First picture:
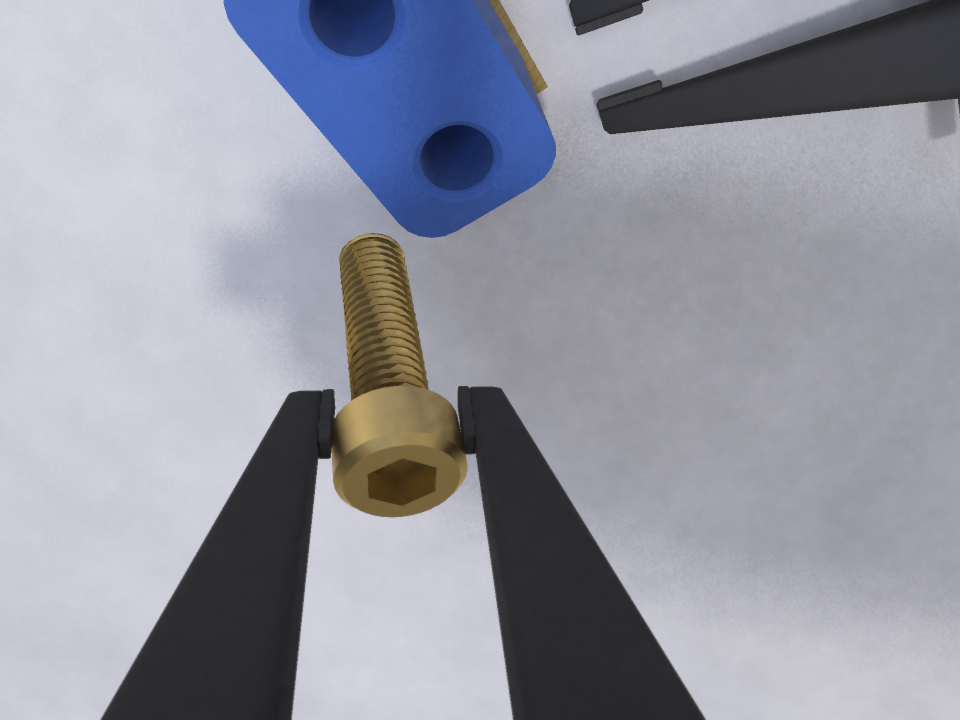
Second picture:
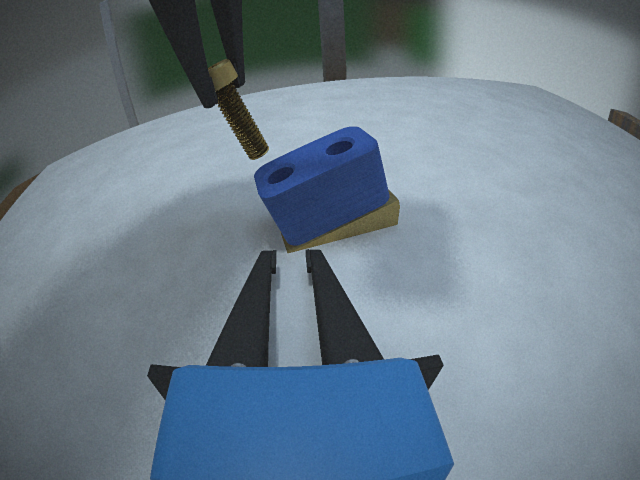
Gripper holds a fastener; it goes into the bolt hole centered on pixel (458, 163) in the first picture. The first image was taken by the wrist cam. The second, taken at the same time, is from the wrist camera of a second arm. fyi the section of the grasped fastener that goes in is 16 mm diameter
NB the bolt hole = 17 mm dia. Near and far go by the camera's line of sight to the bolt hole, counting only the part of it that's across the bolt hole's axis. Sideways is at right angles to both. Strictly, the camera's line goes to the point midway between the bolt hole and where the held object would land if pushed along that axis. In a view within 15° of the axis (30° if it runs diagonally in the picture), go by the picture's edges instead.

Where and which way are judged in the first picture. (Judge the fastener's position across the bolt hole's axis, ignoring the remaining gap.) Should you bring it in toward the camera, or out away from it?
In toward the camera
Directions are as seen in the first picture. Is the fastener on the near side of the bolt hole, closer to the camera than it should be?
No
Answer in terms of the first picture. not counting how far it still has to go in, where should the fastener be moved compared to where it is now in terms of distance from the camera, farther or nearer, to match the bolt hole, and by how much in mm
nearer, 20 mm
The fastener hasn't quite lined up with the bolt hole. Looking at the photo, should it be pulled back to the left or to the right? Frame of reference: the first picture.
It should be pulled back to the right.
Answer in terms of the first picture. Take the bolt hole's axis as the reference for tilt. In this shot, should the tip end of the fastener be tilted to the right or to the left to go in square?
It should be tilted to the right.
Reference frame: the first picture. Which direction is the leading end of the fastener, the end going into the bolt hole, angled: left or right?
left
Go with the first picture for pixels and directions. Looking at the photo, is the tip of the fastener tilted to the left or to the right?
To the left.
